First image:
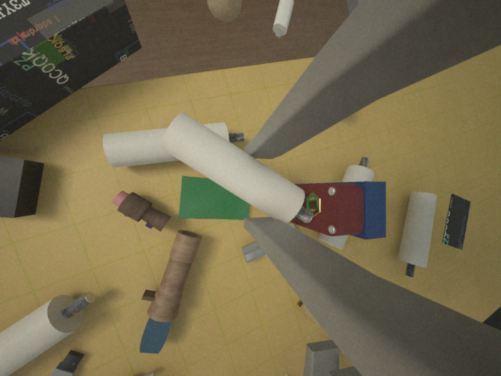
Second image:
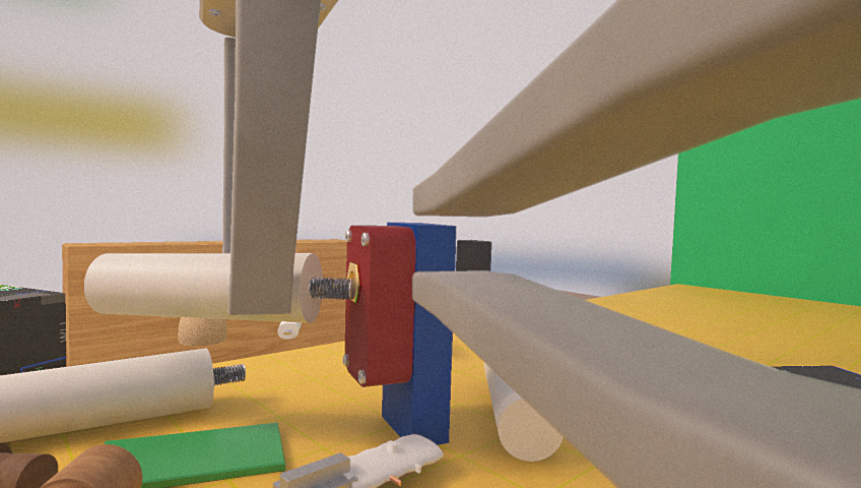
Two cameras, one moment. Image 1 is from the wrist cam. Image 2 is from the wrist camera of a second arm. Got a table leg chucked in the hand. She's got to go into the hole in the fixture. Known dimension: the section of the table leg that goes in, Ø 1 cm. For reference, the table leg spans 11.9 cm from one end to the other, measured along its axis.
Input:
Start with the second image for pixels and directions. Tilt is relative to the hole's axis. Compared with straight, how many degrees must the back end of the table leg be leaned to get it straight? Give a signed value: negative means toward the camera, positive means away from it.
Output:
-31°

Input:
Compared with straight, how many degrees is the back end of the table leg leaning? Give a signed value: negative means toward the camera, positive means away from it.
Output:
+31°

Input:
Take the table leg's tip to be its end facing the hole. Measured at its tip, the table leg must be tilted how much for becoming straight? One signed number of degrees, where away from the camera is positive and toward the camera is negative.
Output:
+31°

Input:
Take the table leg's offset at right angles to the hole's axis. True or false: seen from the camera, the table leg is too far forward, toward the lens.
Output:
True

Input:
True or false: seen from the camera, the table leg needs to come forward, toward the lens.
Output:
False

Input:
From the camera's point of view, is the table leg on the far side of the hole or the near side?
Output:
The near side

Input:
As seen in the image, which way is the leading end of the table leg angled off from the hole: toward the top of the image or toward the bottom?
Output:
bottom

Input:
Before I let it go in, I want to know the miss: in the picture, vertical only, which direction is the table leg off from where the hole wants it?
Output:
Down

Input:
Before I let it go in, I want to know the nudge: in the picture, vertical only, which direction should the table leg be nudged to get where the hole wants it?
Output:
Up

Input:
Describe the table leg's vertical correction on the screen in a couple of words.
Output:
Move it up
